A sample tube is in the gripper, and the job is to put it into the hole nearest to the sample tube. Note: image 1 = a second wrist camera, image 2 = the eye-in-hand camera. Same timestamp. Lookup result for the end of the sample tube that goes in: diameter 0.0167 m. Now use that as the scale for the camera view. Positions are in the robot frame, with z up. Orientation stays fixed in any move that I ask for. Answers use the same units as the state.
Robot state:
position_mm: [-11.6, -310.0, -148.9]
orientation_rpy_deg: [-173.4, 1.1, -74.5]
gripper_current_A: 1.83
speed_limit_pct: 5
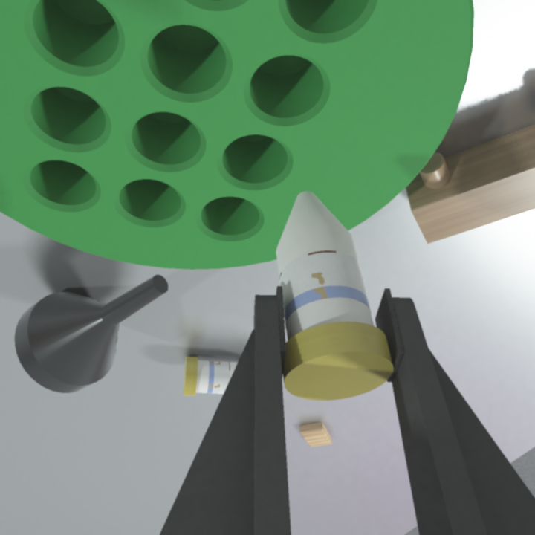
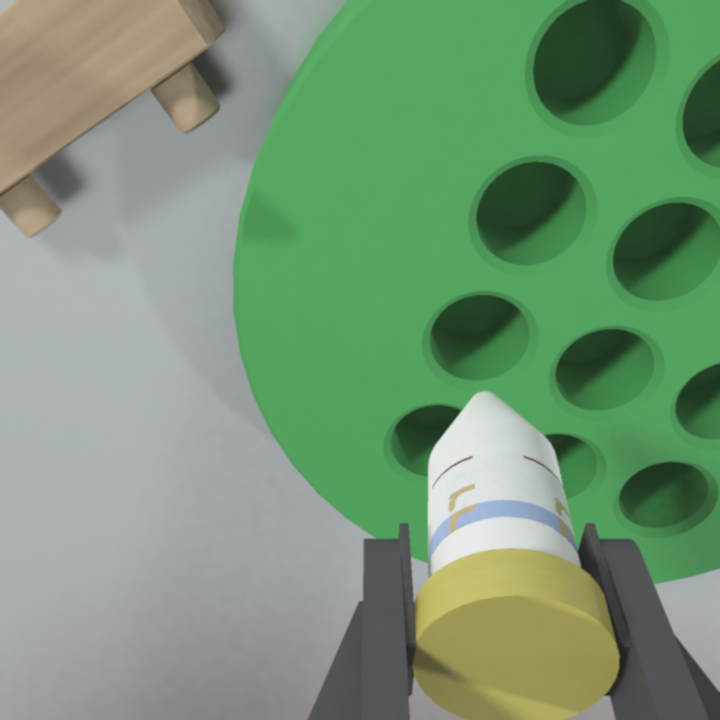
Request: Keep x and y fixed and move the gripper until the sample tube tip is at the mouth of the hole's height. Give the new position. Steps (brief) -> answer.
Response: Now at [-11.6, -310.0, -148.9]
Move by [0.0, 0.0, -29.3]
x: -11.6 + 0.0 = -11.6
y: -310.0 + 0.0 = -310.0
z: -148.9 - 29.3 = -178.2
So: [-11.6, -310.0, -178.2]
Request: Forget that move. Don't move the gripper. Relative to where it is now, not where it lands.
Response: [0.0, 0.0, 0.0]
